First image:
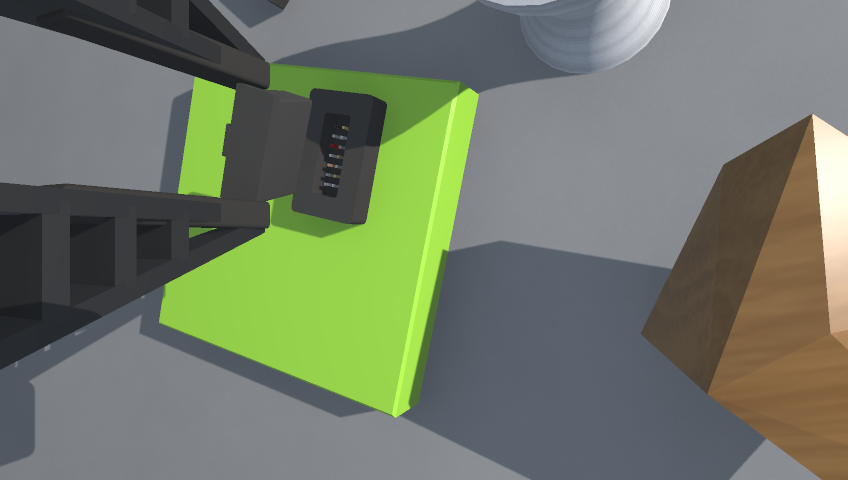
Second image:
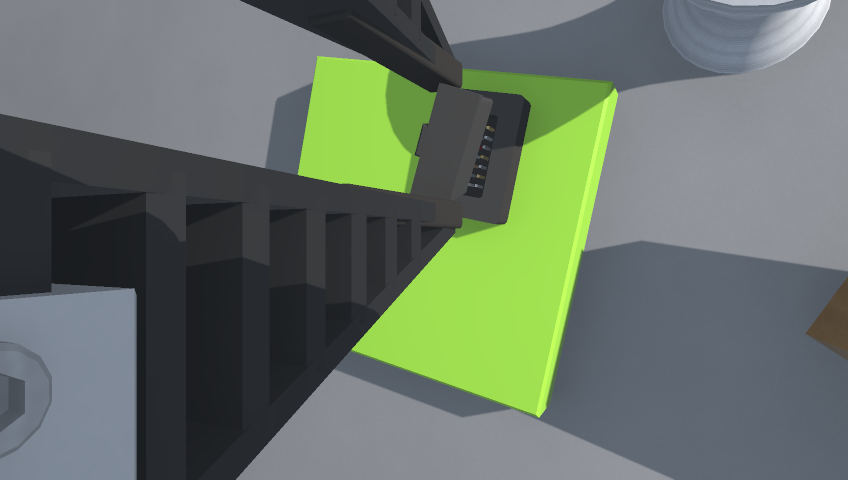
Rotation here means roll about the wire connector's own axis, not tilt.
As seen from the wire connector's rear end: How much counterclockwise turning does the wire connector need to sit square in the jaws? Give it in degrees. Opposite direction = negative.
+20.3
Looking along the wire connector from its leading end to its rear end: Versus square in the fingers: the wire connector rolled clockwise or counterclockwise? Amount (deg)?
counterclockwise, 20.3 degrees
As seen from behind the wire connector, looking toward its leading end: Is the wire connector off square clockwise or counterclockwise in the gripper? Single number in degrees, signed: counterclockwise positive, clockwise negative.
-20.3
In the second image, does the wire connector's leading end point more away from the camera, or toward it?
away
